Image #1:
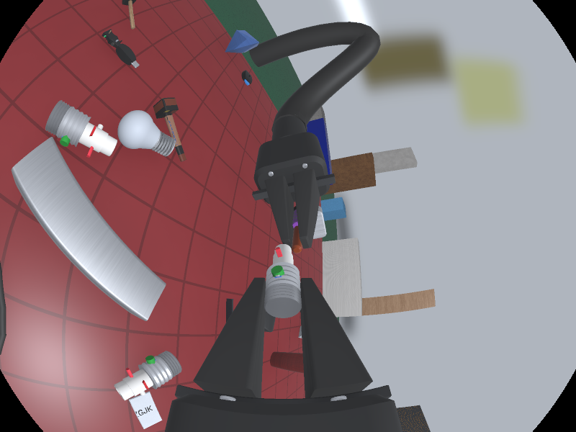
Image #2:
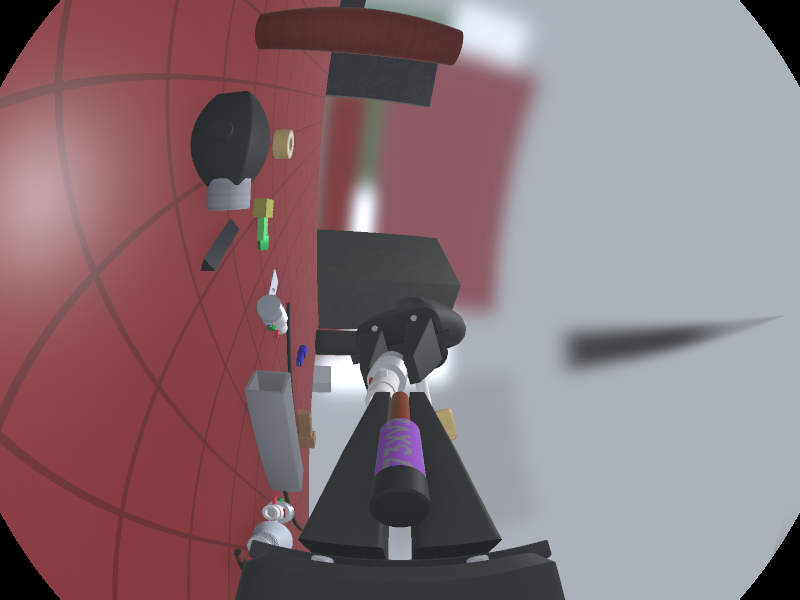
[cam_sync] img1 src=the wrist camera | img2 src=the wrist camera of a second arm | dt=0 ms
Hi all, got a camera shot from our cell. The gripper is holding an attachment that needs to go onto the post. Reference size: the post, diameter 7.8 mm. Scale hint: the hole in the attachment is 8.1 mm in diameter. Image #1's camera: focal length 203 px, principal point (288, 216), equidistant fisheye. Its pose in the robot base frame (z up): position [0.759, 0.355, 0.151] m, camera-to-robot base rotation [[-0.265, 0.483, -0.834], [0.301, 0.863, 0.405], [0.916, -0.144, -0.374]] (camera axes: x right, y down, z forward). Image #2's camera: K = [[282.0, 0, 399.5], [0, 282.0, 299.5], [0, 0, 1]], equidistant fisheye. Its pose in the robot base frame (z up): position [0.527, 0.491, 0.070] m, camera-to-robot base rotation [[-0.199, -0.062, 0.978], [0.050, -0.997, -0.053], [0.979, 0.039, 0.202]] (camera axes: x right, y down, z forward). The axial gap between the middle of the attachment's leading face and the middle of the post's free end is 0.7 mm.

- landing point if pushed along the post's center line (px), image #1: (283, 250)
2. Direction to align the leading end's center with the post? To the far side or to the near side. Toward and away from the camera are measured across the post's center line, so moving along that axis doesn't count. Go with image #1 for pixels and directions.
near side
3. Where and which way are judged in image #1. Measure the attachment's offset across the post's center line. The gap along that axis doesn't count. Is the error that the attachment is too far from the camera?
Yes
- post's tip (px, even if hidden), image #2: (399, 398)
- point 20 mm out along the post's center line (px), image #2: (399, 383)
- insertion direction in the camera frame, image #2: [0.00, 0.05, -1.00]
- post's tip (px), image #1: (296, 250)
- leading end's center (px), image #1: (283, 250)
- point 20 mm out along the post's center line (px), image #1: (295, 267)
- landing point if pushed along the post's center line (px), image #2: (378, 402)
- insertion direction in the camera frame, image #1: [0.08, -0.45, 0.89]
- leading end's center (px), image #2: (378, 402)
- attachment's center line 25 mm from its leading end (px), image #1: (283, 272)
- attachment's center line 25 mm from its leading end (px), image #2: (385, 382)
